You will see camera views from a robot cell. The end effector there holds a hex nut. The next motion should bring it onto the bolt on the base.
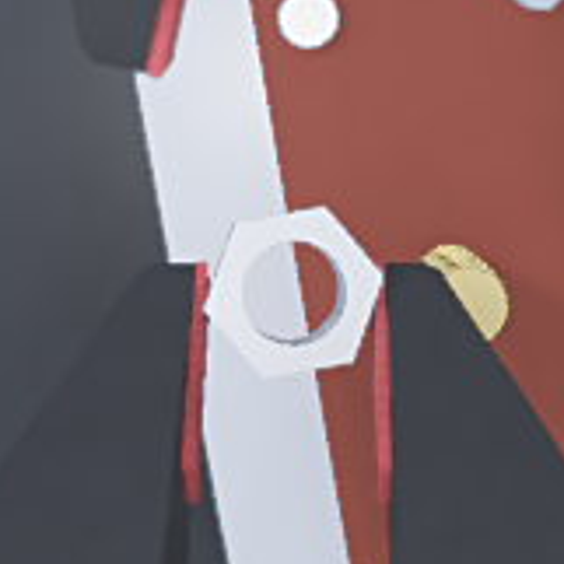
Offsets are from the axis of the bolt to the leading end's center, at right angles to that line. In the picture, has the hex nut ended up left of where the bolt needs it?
Yes
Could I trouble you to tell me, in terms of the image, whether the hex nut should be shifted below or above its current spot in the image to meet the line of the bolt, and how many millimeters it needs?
Below, 3.2 mm
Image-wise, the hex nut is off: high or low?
High
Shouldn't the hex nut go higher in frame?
No
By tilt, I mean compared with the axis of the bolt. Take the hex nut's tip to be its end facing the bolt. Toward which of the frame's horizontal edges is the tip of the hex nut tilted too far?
Toward the bottom edge
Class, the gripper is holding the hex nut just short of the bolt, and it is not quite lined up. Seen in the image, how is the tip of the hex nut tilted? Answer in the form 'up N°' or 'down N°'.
down 6°
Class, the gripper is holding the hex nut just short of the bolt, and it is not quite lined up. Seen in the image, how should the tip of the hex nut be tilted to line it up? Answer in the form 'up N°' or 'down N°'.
up 6°
